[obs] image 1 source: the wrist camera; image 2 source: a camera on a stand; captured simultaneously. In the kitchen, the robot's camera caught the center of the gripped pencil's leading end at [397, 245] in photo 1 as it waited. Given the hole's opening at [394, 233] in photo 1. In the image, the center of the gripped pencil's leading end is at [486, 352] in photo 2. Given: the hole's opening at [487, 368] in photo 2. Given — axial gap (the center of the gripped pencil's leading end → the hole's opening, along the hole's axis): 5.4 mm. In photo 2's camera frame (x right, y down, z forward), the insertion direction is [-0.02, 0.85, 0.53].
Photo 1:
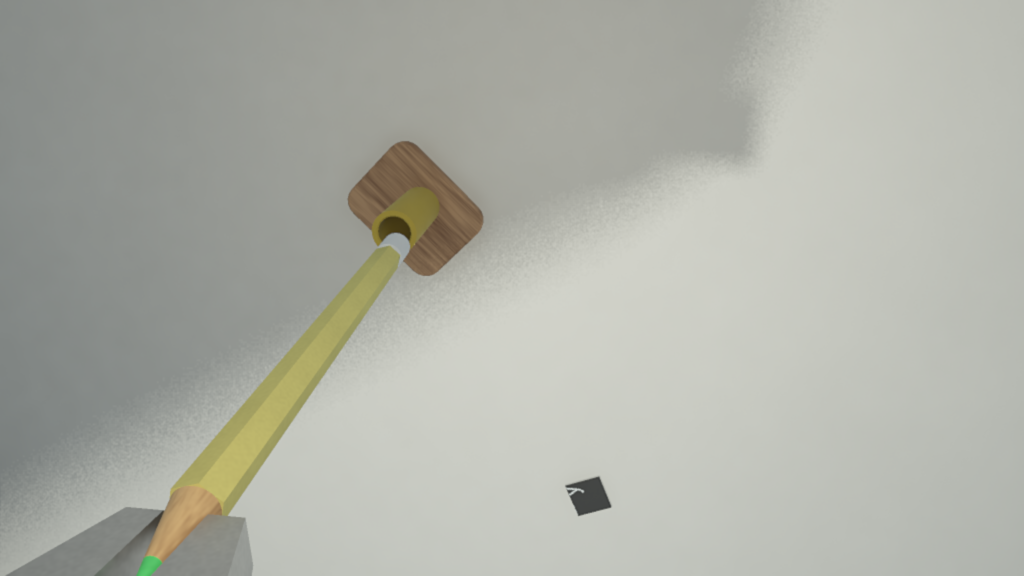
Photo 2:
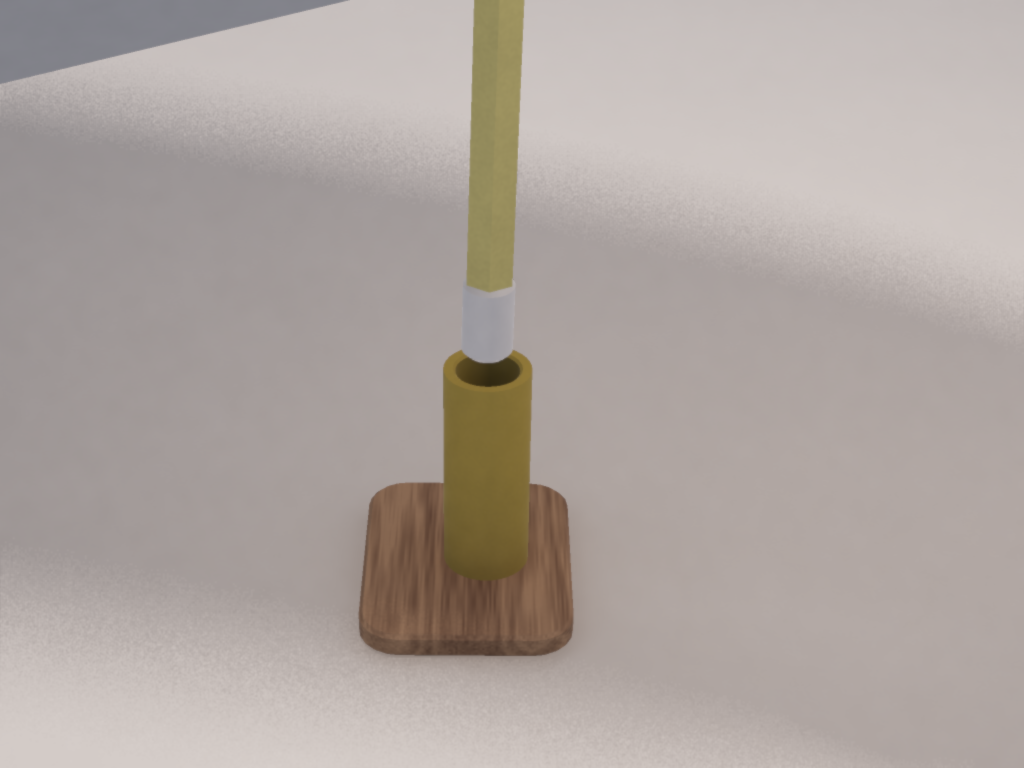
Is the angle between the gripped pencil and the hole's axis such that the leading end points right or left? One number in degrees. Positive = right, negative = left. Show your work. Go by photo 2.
Leading end at [486, 352]
50 mm back along its center line: [496, 86]
If it were straight, that would be at [489, 83]
The difference has a component of 6.6 px right
At about 6.29 px/mm, that's 6.6 / 6.29 = 1.0 mm
Its tail end leans asin(1.0 / 50) = 1° that way, so its leading end points left
Answer: -1
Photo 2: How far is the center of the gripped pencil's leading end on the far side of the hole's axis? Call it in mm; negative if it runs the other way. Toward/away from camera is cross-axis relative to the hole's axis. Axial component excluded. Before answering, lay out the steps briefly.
Photo 2: leading end at [486, 352], hole at [487, 368]
Photo 1: leading end at [397, 245], hole at [394, 233]
Let g be the gap along the axis, d the offset away from photo 2's camera, and s the offset to the right in photo 2
s ≈ -0.2 mm
In photo 2 it looks 2.8 mm out along the axis: 0.85 g + 0.52 d = 2.8
In photo 1 it looks 3.6 mm across the axis (right is positive): -1.0 d + 0.01 s = 3.6
Solving: g = 5.5 mm, d = -3.6 mm
Answer: -3.6
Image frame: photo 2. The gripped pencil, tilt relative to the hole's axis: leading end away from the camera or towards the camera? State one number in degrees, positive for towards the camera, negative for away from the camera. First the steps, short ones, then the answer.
If it were straight, the gripped pencil would be seen about 59° from end-on
It's seen about 58° from end-on
Its tail end leans 59 - 58 = 1° towards the camera, so its leading end points away from the camera
Answer: -1
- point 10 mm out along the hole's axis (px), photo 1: [386, 241]
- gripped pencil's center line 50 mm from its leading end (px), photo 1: [355, 299]
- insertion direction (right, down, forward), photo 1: [0.09, -0.34, 0.93]
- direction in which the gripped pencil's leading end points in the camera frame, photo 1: [0.05, -0.35, 0.94]
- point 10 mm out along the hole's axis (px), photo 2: [488, 319]
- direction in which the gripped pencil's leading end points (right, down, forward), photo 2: [-0.04, 0.83, 0.55]
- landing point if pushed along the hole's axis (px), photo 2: [486, 378]
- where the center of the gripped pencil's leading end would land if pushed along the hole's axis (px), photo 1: [401, 240]
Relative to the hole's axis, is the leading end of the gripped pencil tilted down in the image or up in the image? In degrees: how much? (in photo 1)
0 deg
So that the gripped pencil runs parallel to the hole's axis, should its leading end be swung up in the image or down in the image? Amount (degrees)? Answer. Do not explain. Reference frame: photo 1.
0 deg
